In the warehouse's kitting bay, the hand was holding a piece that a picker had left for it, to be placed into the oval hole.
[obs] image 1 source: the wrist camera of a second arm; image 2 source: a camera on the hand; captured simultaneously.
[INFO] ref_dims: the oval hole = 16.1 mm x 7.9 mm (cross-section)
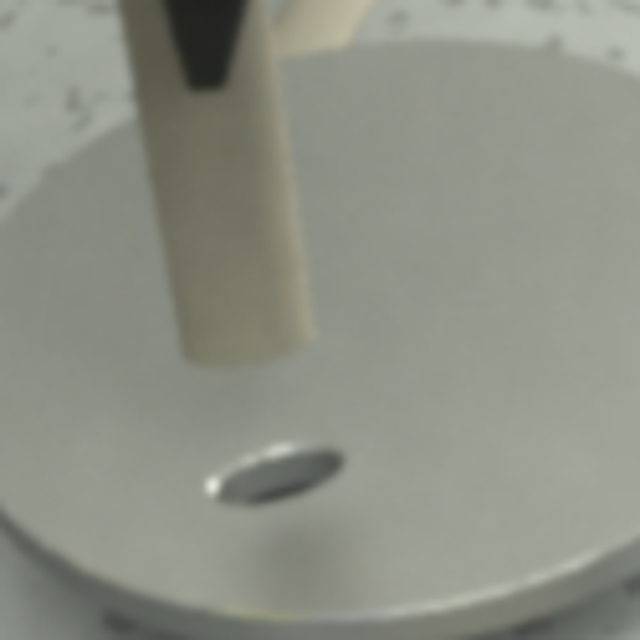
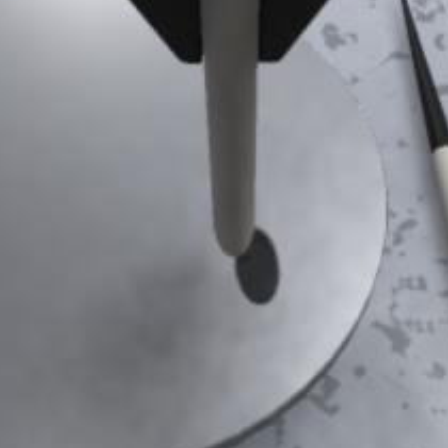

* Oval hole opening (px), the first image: [277, 474]
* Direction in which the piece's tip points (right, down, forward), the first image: [0.07, 0.75, 0.66]
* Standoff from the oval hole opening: 16.3 mm
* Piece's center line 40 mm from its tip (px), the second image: [230, 55]

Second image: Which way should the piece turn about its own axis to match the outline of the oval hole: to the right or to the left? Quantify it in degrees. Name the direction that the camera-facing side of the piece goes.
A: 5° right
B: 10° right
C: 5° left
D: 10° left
A

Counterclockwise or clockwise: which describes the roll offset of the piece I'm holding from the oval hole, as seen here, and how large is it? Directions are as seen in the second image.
Clockwise, 5°.
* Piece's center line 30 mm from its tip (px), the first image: [215, 142]
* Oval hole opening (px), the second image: [256, 264]

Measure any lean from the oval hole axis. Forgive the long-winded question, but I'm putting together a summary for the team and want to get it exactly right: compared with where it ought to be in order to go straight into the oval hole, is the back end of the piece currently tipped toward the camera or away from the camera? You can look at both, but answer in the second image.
Away

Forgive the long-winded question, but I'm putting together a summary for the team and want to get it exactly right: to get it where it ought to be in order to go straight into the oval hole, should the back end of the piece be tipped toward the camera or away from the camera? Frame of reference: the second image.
Toward
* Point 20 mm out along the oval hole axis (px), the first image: [249, 352]
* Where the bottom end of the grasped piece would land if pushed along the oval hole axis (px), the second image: [233, 264]

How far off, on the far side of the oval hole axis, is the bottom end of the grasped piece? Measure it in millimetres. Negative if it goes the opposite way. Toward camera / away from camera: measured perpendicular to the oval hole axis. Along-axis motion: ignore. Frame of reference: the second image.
-0.2

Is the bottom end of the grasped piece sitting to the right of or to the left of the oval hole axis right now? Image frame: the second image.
Left

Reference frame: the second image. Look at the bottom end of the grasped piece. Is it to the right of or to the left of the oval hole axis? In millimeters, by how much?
Left, 4.4 mm
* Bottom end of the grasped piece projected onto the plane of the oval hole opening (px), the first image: [272, 450]
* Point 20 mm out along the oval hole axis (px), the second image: [260, 210]
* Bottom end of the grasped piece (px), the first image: [249, 351]
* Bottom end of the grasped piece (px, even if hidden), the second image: [233, 221]
